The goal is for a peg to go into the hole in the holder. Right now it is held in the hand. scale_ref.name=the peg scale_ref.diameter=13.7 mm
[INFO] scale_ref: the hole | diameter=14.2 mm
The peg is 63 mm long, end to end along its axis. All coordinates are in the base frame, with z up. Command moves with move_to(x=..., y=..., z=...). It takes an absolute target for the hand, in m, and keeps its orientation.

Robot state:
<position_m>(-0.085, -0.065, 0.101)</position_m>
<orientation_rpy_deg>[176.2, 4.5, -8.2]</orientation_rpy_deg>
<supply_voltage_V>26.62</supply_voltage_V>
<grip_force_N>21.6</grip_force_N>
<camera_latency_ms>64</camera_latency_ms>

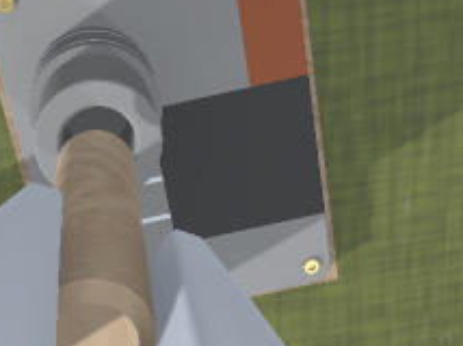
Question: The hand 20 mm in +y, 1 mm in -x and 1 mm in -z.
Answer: move_to(x=-0.086, y=-0.045, z=0.100)
